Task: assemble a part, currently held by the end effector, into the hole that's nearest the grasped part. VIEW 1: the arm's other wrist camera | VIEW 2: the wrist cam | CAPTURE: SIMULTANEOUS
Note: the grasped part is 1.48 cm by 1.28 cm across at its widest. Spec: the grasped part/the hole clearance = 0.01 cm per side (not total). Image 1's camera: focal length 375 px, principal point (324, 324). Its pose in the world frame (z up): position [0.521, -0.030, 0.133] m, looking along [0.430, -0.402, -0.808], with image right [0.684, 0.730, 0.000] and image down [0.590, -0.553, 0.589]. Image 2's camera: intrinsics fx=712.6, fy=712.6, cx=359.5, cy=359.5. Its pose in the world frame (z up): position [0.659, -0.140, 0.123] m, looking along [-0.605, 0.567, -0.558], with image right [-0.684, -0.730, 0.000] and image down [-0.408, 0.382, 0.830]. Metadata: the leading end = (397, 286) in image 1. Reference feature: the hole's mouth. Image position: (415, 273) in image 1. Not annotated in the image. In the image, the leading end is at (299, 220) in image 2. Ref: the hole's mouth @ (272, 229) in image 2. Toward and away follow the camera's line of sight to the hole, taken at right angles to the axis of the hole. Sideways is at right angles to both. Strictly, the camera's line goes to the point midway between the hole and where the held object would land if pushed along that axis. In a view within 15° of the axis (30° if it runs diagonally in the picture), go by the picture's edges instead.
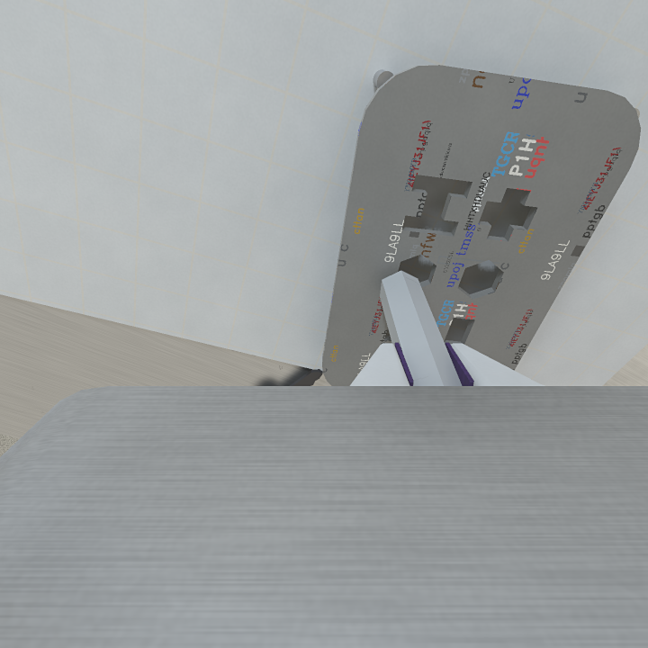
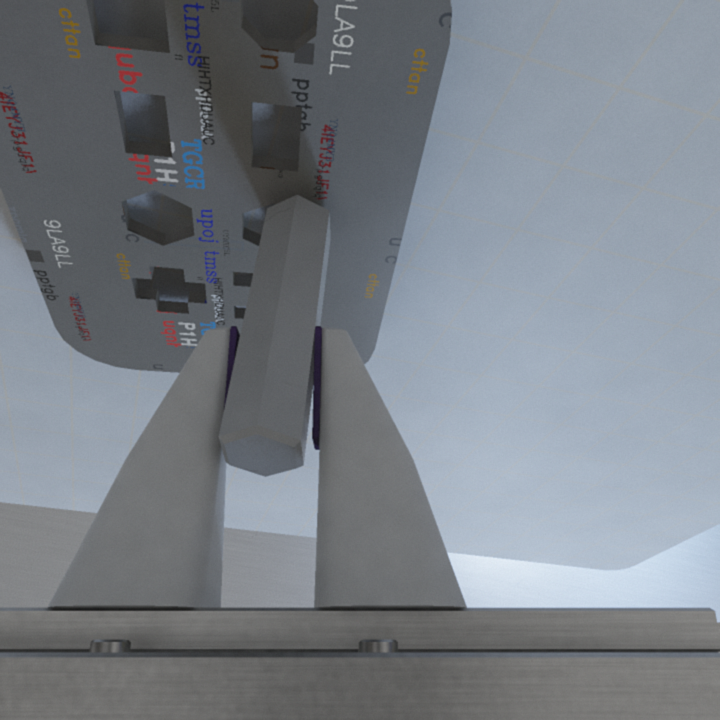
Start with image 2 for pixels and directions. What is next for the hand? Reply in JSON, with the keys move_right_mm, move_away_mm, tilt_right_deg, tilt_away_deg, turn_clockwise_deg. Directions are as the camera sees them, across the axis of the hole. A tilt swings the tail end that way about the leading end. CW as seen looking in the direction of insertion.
{"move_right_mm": -5.5, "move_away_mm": 5.1, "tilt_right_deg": 4, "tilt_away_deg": 5, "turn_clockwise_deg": 7}
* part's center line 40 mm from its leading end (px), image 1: (426, 370)
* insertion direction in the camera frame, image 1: [0.00, -0.59, 0.81]
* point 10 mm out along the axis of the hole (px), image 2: (269, 264)
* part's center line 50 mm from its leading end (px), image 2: (267, 416)
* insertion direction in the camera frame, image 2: [0.00, -0.83, 0.56]
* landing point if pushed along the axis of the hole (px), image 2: (300, 214)
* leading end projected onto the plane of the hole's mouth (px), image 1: (397, 283)
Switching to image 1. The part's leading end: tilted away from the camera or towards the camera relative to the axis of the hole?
towards
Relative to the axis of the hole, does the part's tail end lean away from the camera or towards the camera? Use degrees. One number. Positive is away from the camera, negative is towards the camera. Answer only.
6
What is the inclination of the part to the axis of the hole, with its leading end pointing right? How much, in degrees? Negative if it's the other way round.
0
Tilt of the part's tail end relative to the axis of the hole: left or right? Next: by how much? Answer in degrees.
0°
